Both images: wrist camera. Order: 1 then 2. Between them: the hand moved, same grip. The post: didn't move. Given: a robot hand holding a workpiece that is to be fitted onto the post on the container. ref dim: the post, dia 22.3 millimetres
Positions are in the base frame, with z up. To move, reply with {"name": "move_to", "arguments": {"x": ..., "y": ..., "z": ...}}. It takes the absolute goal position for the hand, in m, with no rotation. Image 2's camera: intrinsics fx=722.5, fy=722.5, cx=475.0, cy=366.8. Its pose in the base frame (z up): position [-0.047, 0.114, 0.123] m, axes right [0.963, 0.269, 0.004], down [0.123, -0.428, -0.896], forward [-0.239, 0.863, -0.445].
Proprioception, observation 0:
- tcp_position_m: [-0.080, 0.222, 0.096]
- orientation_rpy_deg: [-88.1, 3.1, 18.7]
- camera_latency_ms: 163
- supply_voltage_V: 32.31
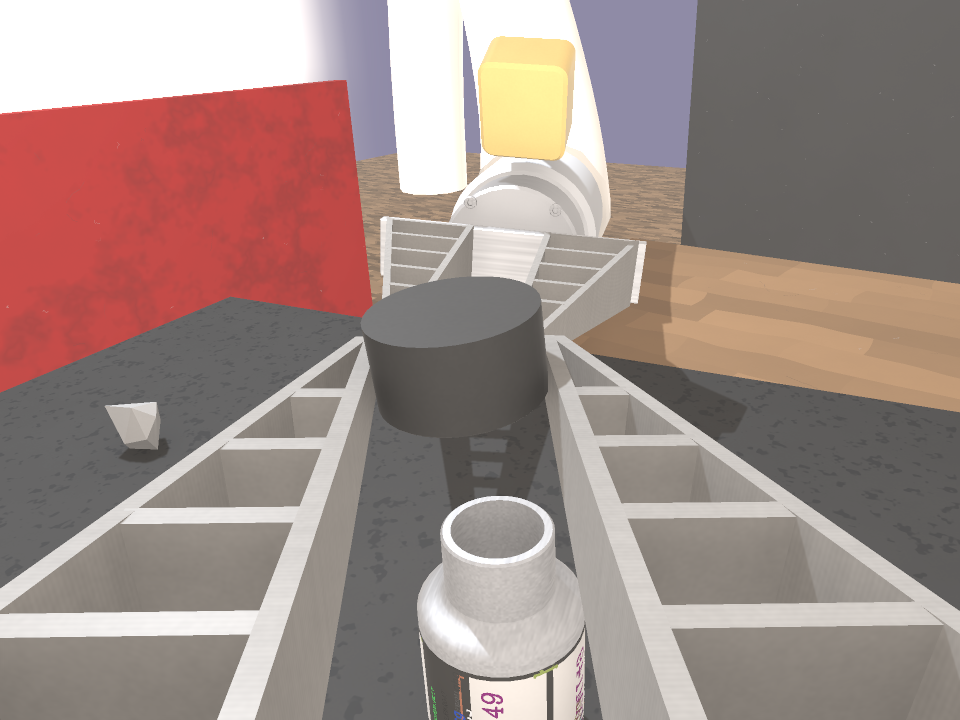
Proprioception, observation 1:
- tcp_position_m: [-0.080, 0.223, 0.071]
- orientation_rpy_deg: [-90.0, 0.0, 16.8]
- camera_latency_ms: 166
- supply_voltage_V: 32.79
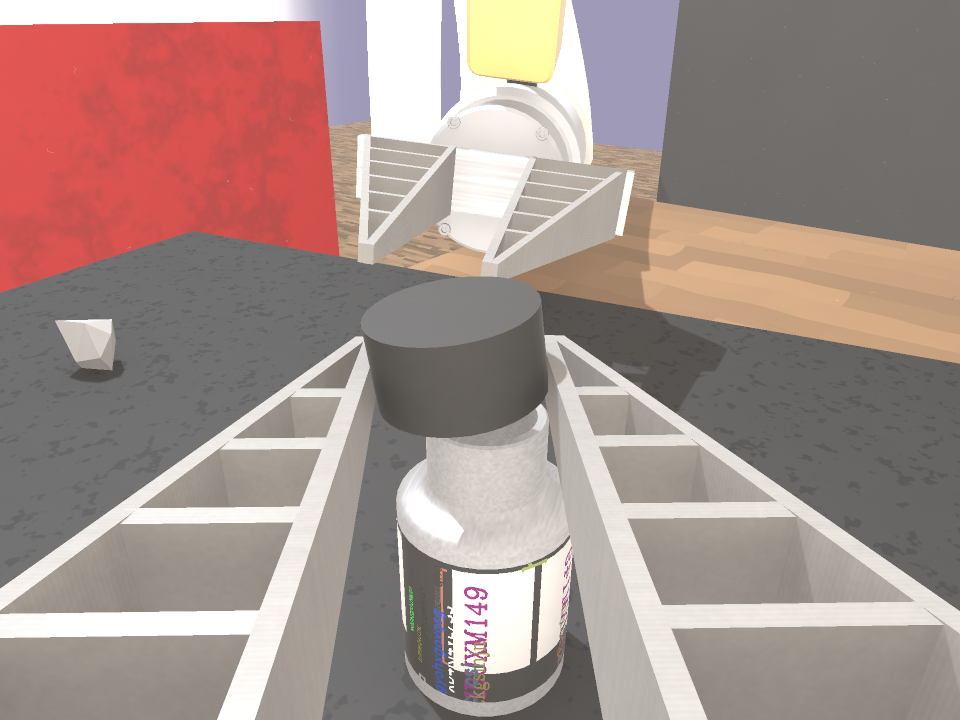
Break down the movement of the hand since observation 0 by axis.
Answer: [0.000, 0.001, -0.025]

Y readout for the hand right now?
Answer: 0.223 m

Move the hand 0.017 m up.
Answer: {"name": "move_to", "arguments": {"x": -0.080, "y": 0.223, "z": 0.088}}

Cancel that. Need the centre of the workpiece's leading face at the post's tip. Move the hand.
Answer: {"name": "move_to", "arguments": {"x": -0.079, "y": 0.234, "z": 0.061}}
